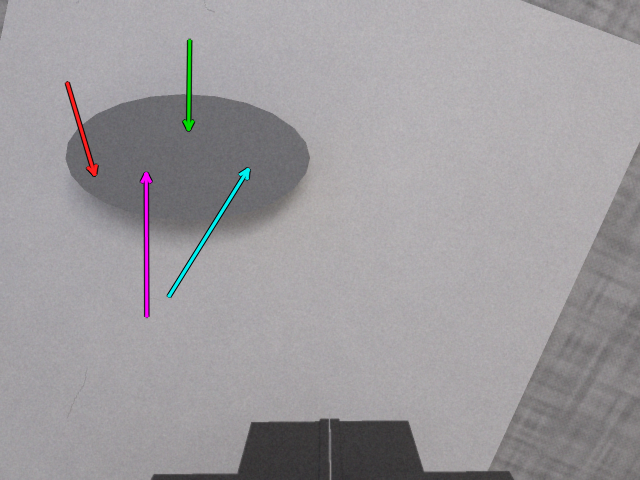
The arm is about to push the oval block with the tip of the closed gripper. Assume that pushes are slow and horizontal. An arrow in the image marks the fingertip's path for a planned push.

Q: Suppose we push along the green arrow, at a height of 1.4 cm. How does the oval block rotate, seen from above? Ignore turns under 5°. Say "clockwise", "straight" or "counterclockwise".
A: straight
